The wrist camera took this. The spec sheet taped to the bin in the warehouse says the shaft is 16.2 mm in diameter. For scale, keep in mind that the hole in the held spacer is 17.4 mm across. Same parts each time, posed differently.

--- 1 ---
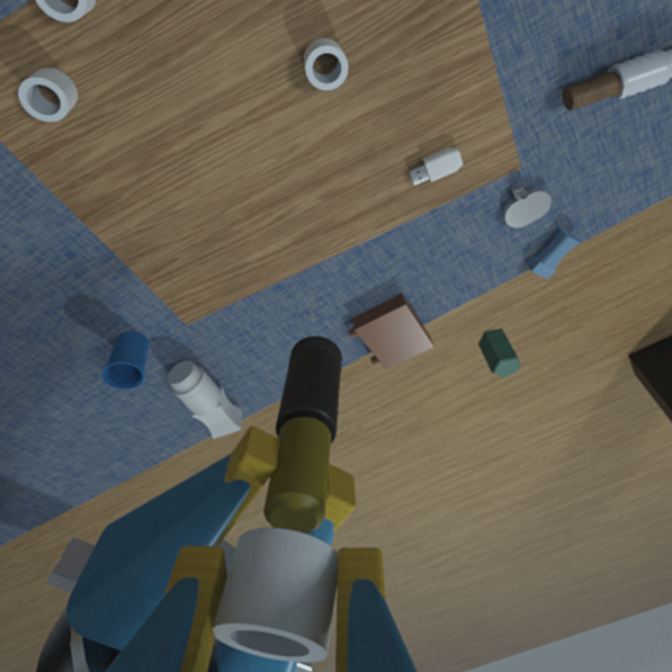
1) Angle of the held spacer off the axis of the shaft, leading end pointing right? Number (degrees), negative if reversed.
4

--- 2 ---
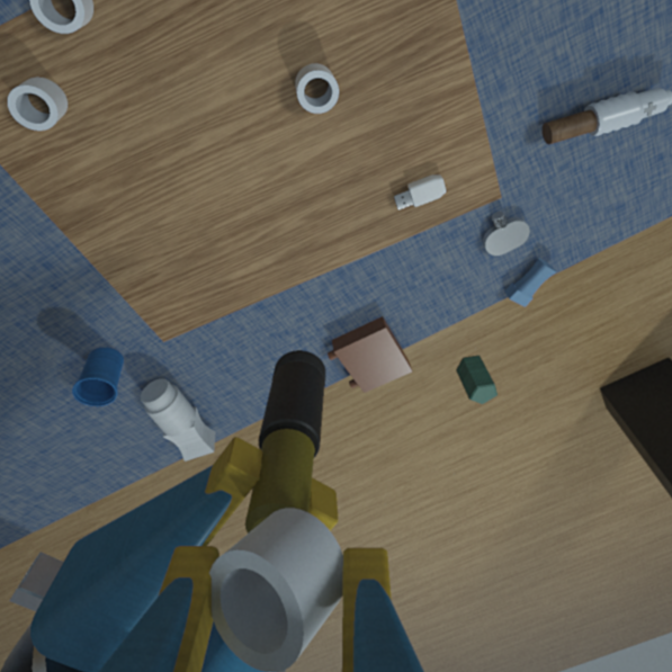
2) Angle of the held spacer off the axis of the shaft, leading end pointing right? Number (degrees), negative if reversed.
30
